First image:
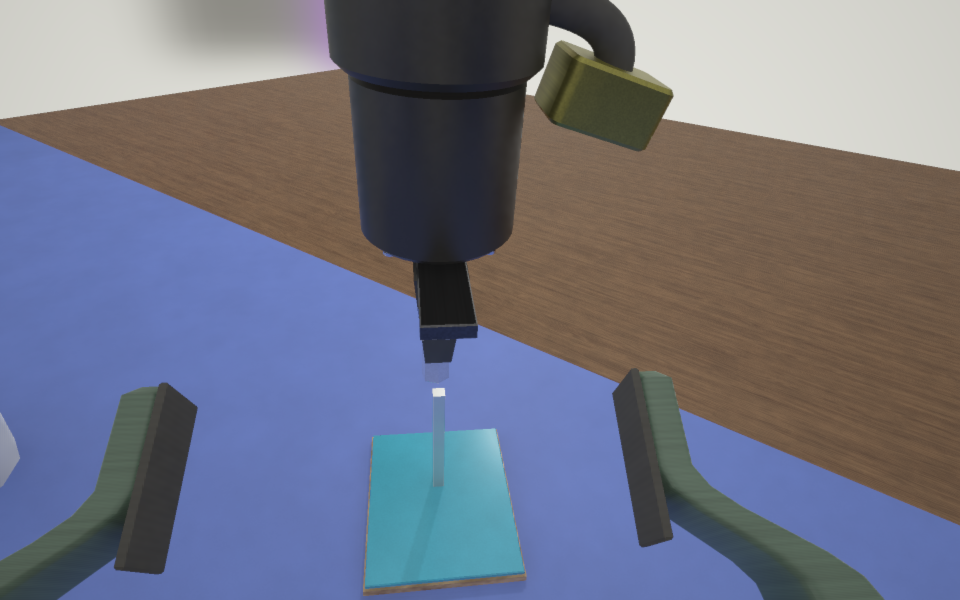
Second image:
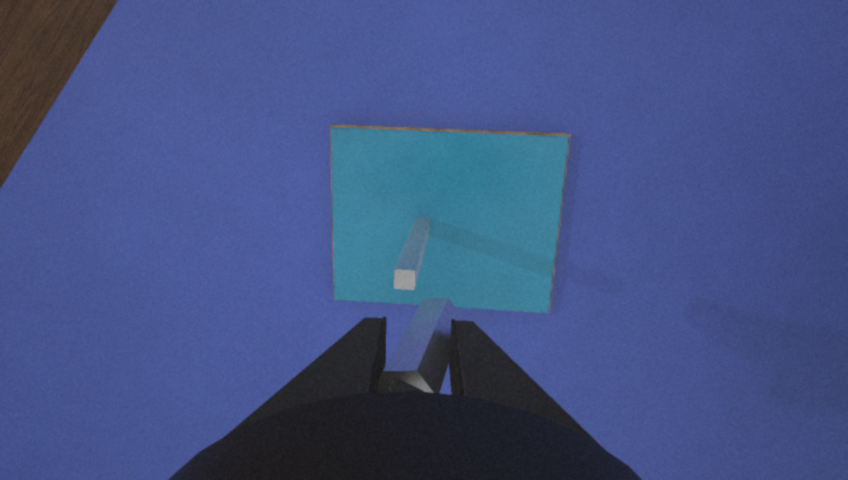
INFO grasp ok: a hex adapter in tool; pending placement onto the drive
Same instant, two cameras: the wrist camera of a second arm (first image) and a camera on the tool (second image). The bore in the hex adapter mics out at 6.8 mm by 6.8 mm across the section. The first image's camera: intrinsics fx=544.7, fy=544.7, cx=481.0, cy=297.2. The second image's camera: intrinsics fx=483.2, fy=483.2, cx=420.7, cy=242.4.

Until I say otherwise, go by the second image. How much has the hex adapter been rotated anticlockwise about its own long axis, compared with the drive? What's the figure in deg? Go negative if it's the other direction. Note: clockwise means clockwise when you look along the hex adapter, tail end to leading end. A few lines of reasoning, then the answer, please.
Across its leading end, its midline runs from [418, 308] to [458, 327]
Matched to the drive, that would run from [417, 315] to [460, 320]
So it's rolled about 20° clockwise
So: -20
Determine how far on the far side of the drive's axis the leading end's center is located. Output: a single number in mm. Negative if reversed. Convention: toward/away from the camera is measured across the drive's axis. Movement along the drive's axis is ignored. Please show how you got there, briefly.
The second image: leading end at [438, 318], drive at [404, 279]
The first image: leading end at [435, 376], drive at [438, 392]
Let g be the gap along the axis, d the offset away from the second image's camera, and s the offset to the right in the second image
s ≈ 11.7 mm
In the second image it looks 6.9 mm out along the axis: 0.37 g + 0.92 d - 0.1 s = 6.9
In the first image it looks 7.5 mm out along the axis: 0.75 g + 0.07 d - 0.66 s = 7.5
Solving: g = 20.2 mm, d = 0.6 mm
So: 0.6
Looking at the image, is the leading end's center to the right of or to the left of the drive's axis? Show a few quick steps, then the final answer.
Leading end at [438, 318], drive at [404, 279]
Gap along the axis ≈ 20.2 mm
Pushed straight on, it lands at [441, 289]
Its miss has a component of 38.3 px to the right
Scale that way ≈ 3.28 px/mm
Offset = 38.3 / 3.28 = 11.7 mm
So: right
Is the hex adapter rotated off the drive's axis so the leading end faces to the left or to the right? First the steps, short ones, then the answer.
Leading end at [438, 318]
30 mm back along its center line: [412, 378]
If it were straight, that would be at [431, 380]
The difference has a component of 19.1 px to the left
At about 4.86 px/mm, that's 19.1 / 4.86 = 3.9 mm
Its tail end leans asin(3.9 / 30) = 7° that way, so its leading end points to the right
So: right
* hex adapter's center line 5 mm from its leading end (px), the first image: [435, 367]
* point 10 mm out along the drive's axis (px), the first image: [438, 377]
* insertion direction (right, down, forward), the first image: [-0.05, 0.85, 0.52]
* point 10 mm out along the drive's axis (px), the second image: [400, 292]
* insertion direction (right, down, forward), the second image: [0.08, -0.28, 0.96]
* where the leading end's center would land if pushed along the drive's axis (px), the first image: [435, 407]
